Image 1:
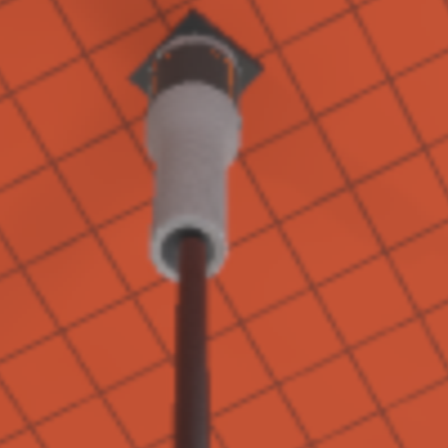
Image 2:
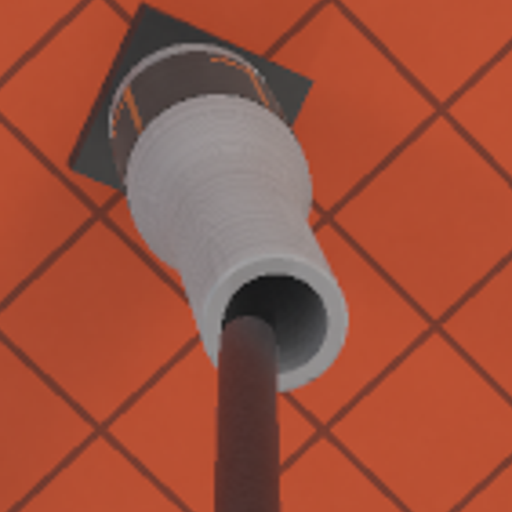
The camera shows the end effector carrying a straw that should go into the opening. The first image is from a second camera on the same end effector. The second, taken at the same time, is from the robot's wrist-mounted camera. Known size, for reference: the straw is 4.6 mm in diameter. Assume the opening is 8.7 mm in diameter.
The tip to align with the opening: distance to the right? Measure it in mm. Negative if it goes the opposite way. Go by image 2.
2.6

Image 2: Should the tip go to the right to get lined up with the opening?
Yes

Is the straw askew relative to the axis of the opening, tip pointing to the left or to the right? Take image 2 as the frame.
Right

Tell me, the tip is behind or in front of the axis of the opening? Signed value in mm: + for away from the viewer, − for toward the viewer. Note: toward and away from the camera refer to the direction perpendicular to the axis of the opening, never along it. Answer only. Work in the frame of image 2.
-0.9

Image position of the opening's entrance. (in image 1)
(187, 250)

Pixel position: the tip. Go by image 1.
(192, 251)

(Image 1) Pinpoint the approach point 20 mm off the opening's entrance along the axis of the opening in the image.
(184, 319)

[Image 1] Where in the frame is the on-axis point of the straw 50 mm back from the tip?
(191, 408)

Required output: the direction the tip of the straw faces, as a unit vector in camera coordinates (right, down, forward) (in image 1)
[0.00, -0.33, 0.94]

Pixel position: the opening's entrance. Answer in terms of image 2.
(275, 324)

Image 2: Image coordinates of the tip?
(248, 343)

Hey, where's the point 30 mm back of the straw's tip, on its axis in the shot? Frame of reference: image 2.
(247, 480)

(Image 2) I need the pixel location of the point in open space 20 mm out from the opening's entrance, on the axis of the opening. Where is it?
(307, 403)

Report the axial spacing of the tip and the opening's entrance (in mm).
4.7 mm

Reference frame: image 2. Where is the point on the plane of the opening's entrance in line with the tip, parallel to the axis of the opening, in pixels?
(241, 325)

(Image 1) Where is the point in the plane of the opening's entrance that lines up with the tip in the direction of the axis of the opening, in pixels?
(192, 236)
